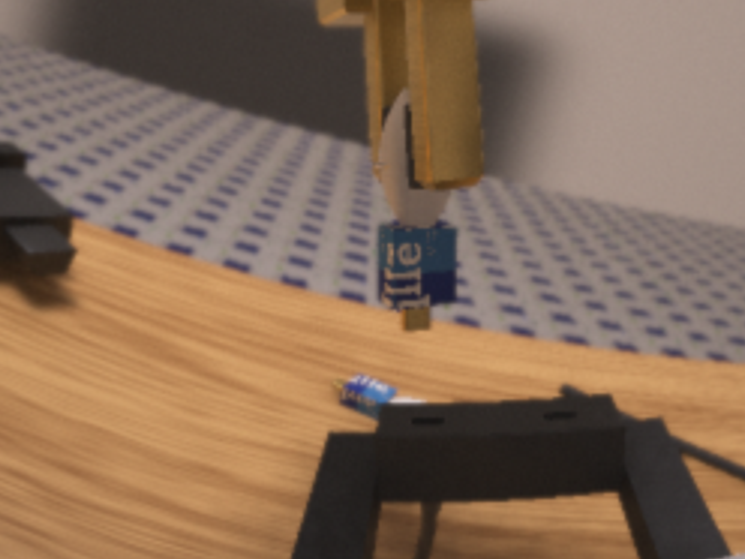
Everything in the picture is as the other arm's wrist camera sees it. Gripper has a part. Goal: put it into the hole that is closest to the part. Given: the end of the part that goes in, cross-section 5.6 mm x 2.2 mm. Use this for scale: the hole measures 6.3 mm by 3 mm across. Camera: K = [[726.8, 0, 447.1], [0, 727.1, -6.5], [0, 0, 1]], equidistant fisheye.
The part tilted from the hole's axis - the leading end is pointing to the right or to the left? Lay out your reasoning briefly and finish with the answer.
Leading end at [416, 329]
20 mm back along its center line: [417, 223]
If it were straight, that would be at [412, 226]
The difference has a component of 5.4 px to the right
At about 5.63 px/mm, that's 5.4 / 5.63 = 1.0 mm
Its back end leans asin(1.0 / 20) = 3° that way, so its leading end points to the left
So: Left
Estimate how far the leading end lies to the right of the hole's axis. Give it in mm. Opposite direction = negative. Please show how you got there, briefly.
Leading end at [416, 329], hole at [427, 421]
Gap along the axis ≈ 19.6 mm
Pushed straight in, it lands at [420, 420]
Its miss has a component of 7.5 px to the left
Scale that way ≈ 5.31 px/mm
Offset = 7.5 / 5.31 = 1.4 mm
So: -1.4
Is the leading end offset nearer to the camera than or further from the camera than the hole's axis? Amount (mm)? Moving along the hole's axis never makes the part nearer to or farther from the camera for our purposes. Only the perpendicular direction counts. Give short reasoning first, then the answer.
Leading end at [416, 329], hole at [427, 421]
Gap along the axis ≈ 19.6 mm
Pushed straight in, it lands at [420, 420]
Its miss has a component of 1.0 px further from the camera
Scale that way ≈ 2.49 px/mm
Offset = 1.0 / 2.49 = 0.4 mm
So: Further, 0.4 mm
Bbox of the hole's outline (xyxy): [410, 417, 444, 424]
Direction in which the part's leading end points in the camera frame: [-0.02, 0.99, -0.17]
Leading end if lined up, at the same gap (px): [423, 330]
